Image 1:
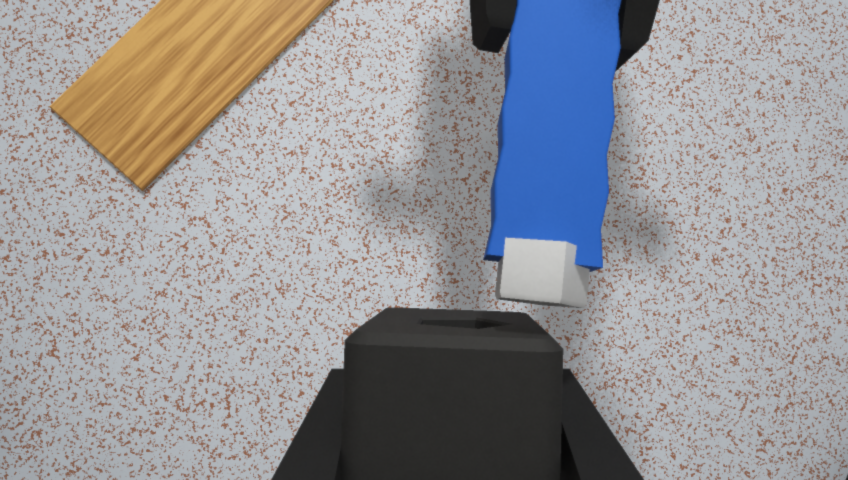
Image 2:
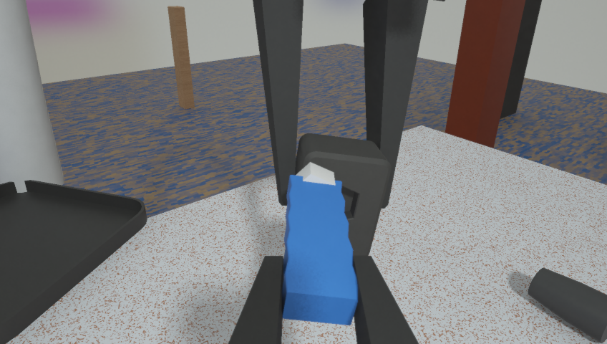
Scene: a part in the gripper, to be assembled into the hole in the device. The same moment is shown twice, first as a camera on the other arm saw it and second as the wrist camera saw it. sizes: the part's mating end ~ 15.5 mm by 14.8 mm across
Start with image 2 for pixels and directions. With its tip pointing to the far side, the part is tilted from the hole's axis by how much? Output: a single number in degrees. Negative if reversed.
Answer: -4

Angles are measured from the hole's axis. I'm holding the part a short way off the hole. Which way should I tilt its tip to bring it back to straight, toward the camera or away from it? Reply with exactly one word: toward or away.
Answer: away

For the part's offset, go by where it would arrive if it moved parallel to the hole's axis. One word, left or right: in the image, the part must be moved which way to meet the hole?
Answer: right

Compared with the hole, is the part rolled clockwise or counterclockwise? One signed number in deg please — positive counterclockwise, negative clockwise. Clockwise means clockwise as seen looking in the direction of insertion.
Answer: 1

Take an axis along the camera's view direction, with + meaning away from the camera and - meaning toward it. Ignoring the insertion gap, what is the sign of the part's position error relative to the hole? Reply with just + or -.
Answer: -

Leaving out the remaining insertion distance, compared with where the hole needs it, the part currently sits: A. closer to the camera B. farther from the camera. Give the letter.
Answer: A

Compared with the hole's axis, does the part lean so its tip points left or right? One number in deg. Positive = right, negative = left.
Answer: 7

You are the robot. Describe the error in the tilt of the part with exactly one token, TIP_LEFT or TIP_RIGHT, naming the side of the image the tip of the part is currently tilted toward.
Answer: TIP_RIGHT

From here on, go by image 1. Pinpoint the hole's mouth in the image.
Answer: (461, 322)

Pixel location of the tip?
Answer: (536, 302)

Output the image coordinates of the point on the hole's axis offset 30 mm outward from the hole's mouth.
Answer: (465, 160)

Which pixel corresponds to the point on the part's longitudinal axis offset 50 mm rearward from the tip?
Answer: (562, 19)

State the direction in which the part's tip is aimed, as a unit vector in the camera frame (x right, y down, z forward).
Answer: [-0.12, 0.98, -0.13]

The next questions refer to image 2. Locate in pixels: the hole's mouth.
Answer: (337, 204)

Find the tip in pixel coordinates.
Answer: (313, 180)

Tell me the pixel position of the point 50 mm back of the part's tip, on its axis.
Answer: (318, 274)

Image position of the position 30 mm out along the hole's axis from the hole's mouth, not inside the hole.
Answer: (353, 247)

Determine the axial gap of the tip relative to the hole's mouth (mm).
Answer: 5 mm

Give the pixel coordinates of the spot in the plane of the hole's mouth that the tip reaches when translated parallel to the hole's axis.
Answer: (312, 175)

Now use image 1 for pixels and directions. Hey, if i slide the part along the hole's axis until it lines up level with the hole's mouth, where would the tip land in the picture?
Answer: (535, 332)
